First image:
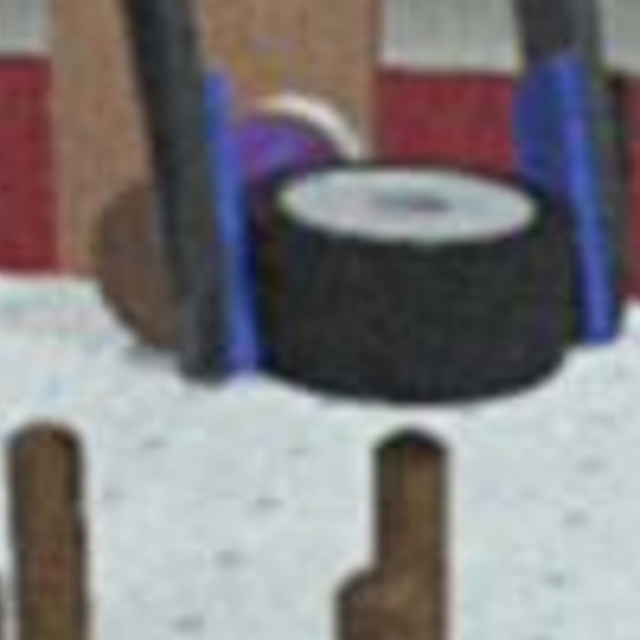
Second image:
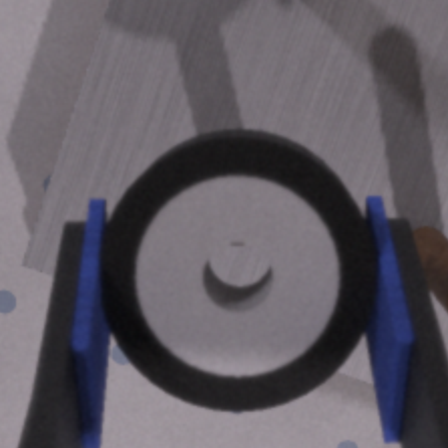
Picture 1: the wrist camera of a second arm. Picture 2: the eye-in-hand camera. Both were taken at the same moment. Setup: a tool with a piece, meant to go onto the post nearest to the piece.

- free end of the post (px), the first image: [410, 434]
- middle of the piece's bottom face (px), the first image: [399, 354]
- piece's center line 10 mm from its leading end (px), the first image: [404, 255]
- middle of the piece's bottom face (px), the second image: [240, 255]
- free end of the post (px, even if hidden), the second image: [237, 219]
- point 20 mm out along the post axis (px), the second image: [241, 249]
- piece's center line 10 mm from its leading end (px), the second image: [238, 269]
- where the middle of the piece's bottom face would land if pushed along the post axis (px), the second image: [238, 244]
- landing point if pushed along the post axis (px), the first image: [399, 423]
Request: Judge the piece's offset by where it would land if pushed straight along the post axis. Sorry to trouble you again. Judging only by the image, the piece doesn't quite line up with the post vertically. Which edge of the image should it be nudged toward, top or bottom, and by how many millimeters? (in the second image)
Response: Top, 3.4 mm
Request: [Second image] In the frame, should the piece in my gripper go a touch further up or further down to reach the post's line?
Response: up
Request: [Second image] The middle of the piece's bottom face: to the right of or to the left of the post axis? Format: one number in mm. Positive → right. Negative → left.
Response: 0.1
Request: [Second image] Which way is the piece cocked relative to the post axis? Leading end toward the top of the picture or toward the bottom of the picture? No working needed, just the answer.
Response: down
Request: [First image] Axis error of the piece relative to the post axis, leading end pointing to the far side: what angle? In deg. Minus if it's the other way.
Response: 1.3
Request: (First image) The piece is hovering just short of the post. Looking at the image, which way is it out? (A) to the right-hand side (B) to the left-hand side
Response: B
